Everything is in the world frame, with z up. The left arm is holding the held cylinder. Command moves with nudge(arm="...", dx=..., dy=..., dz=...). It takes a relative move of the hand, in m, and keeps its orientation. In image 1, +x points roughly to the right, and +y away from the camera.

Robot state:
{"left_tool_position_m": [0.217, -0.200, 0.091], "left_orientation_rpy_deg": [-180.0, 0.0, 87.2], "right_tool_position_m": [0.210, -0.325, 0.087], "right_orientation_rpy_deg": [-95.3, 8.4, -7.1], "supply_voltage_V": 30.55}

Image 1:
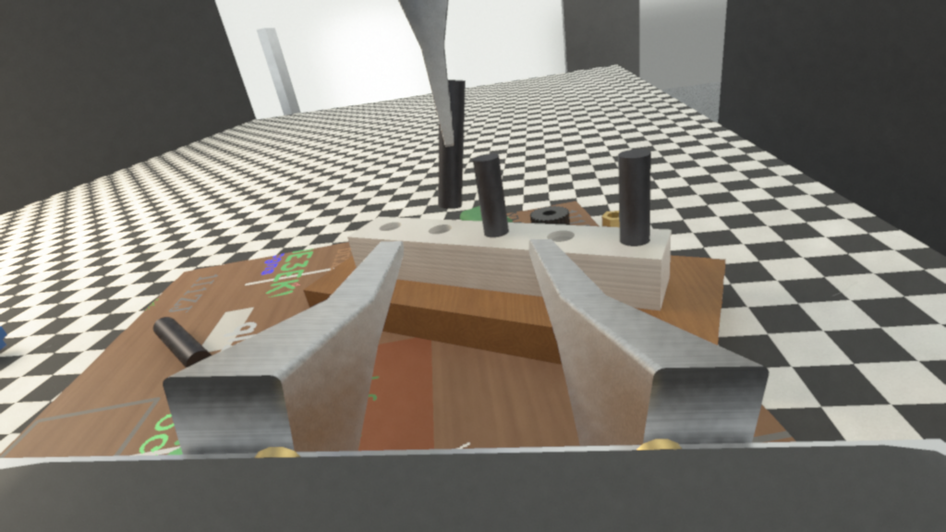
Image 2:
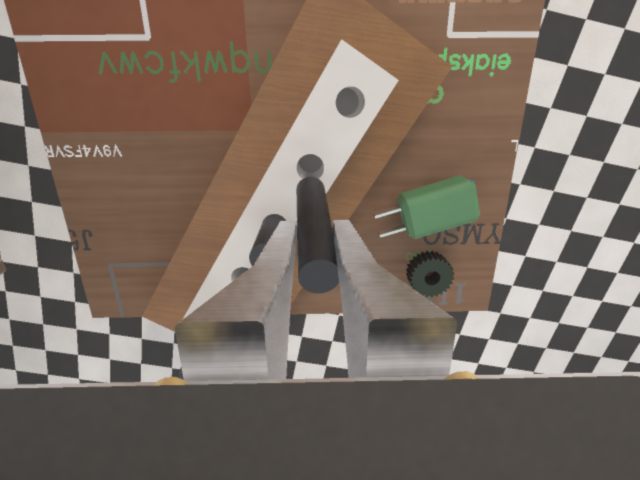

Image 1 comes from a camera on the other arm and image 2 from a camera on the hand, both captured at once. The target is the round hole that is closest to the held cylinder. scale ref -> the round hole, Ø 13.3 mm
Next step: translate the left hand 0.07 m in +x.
nudge(arm="left", dx=0.070, dy=0.000, dz=0.000)
